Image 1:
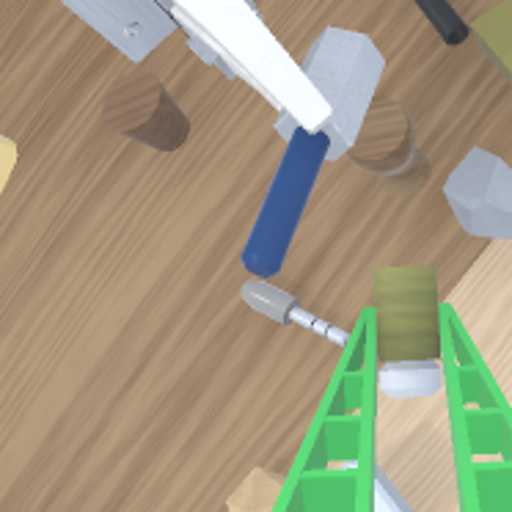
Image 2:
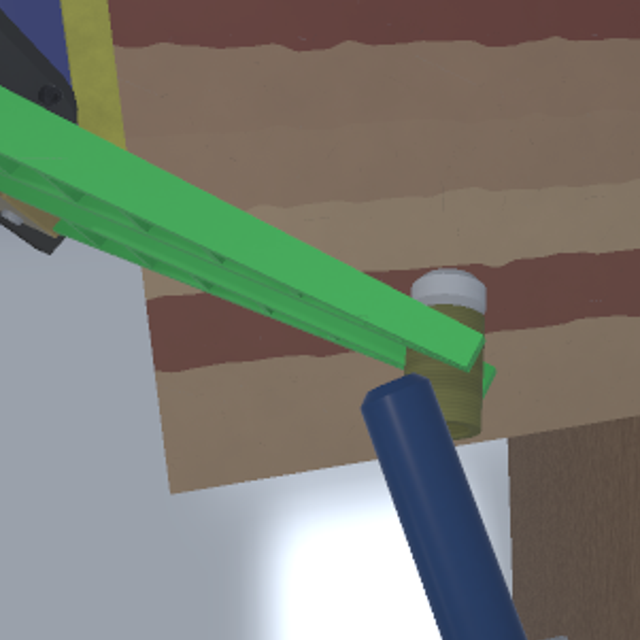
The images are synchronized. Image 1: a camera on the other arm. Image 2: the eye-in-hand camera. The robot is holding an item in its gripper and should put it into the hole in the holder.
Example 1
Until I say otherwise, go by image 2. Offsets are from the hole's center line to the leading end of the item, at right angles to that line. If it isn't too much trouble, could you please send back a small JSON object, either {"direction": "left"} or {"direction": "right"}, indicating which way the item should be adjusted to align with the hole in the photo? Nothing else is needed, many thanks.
{"direction": "right"}

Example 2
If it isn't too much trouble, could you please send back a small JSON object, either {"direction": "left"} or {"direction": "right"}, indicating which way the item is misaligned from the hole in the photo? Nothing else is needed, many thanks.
{"direction": "left"}

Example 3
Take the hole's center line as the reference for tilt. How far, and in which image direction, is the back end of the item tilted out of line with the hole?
25° to the right

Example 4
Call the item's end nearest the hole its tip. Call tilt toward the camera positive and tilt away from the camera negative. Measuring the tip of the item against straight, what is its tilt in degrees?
+15°

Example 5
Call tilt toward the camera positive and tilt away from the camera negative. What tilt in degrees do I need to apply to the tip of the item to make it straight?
-15°

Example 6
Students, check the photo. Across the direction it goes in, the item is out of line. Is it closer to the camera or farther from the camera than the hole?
Closer

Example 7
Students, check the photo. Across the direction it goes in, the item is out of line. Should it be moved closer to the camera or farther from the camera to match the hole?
Farther
